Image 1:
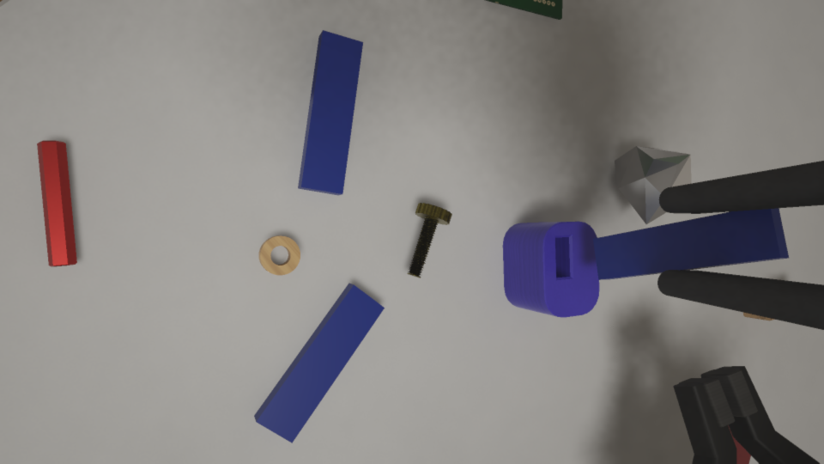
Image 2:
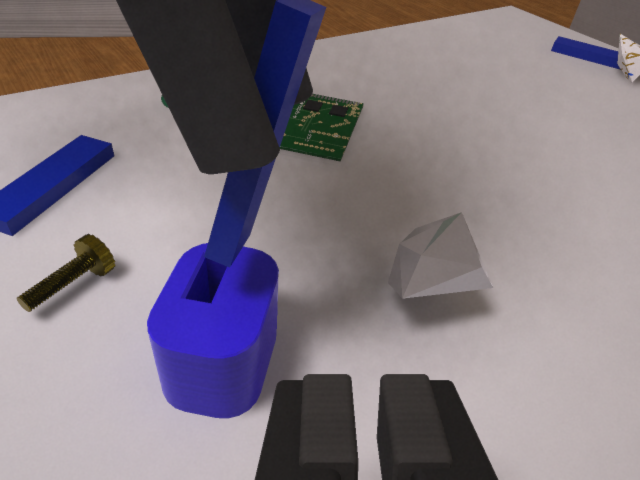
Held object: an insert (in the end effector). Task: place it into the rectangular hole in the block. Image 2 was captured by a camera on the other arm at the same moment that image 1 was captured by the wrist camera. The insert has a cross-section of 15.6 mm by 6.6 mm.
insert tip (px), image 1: [600, 259]
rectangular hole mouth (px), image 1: [564, 257]
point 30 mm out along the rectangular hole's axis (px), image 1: [622, 261]
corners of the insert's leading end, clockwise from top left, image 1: [592, 238], [603, 239], [608, 279], [598, 279]
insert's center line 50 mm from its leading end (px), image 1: [747, 236]
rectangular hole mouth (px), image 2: [208, 276]
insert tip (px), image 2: [228, 245]
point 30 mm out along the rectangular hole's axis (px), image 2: [199, 186]
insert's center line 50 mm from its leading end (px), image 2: [289, 48]
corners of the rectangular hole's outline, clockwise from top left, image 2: [205, 254], [229, 258], [211, 301], [184, 296]
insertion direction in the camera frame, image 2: [-0.08, 0.74, 0.67]
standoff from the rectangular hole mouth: 13 mm
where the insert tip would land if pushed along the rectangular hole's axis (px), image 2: [230, 281]
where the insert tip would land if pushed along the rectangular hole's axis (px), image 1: [576, 257]
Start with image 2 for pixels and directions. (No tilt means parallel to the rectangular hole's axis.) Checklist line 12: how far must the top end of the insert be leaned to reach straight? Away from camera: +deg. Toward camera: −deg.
-5°
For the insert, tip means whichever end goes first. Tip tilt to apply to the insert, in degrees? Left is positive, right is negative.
-16°
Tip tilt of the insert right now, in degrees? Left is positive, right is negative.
+16°
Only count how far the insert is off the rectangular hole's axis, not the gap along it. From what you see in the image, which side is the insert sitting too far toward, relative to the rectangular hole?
The right
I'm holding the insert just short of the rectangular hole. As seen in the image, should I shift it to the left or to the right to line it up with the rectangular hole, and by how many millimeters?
To the left, 6 mm
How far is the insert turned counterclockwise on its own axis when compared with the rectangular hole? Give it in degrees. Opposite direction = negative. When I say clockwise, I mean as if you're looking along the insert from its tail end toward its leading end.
-4
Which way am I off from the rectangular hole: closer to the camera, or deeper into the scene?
Closer to the camera.
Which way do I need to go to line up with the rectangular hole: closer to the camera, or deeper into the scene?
Deeper into the scene.
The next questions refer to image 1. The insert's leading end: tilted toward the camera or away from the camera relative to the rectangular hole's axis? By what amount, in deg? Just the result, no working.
toward, 13°
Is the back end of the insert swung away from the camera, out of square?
Yes
